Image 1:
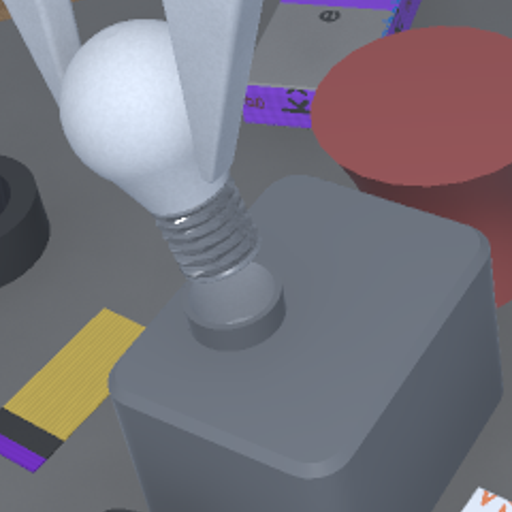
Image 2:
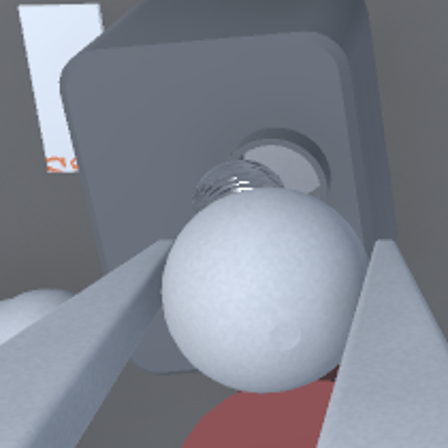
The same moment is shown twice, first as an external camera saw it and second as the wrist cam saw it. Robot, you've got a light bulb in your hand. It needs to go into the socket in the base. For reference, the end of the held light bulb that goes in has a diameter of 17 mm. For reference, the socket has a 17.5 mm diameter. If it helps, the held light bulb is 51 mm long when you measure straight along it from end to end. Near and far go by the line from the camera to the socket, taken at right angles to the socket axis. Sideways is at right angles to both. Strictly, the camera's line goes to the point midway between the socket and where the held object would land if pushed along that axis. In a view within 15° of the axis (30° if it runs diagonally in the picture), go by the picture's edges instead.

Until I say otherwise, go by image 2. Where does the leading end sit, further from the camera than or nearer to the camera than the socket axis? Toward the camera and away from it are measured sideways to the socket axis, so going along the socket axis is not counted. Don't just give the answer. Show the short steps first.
Image 2: leading end at (238,201), socket at (273,188)
Image 1: leading end at (222,257), socket at (231,291)
Let g be the gap along the axis, d the offset away from image 2's camera, and s the offset to the right in image 2
s ≈ -4.8 mm
In image 2 it looks 4.5 mm out along the axis: 0.4 g + 0.92 d + 0.02 s = 4.5
In image 1 it looks 6.8 mm out along the axis: 0.71 g + 0.18 d + 0.68 s = 6.8
Solving: g = 14.5 mm, d = -1.3 mm
So: Nearer
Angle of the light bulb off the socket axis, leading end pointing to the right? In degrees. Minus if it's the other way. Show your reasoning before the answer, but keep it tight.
Leading end at (238,201)
50 mm back along its center line: (283,331)
If it were straight, that would be at (171,340)
The difference has a component of 98.5 px to the right
At about 7.34 px/mm, that's 98.5 / 7.34 = 13.4 mm
Its back end leans asin(13.4 / 50) = 16° that way, so its leading end points to the left
So: -16
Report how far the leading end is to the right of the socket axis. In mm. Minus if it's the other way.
-4.8
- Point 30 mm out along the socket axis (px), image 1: (205,182)
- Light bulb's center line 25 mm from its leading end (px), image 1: (170,152)
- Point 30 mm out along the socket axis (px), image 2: (245,255)
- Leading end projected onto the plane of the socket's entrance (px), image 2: (253,172)
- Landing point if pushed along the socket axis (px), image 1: (235,309)
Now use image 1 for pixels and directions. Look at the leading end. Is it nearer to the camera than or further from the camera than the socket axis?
Nearer
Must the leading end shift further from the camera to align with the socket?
Yes
